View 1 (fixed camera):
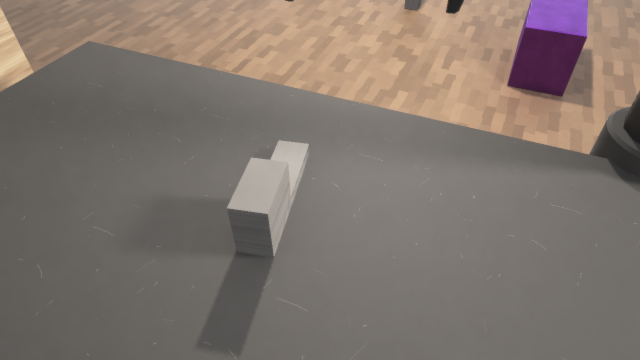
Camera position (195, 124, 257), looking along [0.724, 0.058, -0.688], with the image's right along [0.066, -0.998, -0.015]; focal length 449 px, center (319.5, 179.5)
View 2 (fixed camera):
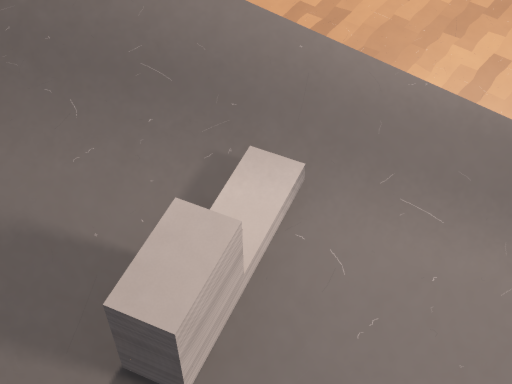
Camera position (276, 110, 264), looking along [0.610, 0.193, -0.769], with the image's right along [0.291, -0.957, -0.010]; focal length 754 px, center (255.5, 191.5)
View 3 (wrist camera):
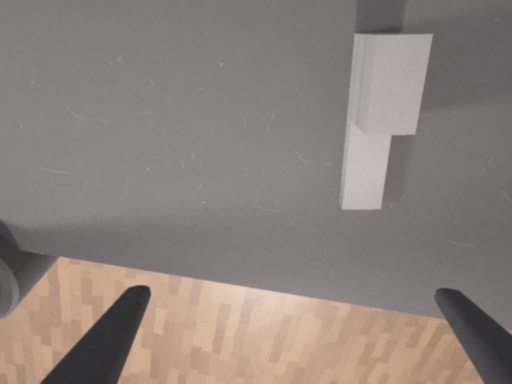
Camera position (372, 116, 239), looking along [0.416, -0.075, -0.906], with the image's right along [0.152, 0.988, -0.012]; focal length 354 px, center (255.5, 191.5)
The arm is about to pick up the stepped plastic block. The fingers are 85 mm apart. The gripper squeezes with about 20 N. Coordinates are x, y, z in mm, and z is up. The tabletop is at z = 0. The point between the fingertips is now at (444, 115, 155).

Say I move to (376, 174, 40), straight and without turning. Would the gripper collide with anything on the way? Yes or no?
No

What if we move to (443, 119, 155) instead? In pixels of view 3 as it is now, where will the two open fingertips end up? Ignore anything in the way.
(162, 285) and (449, 287)

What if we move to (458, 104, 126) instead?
(153, 272) and (370, 274)

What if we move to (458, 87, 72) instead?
(150, 212) and (309, 213)
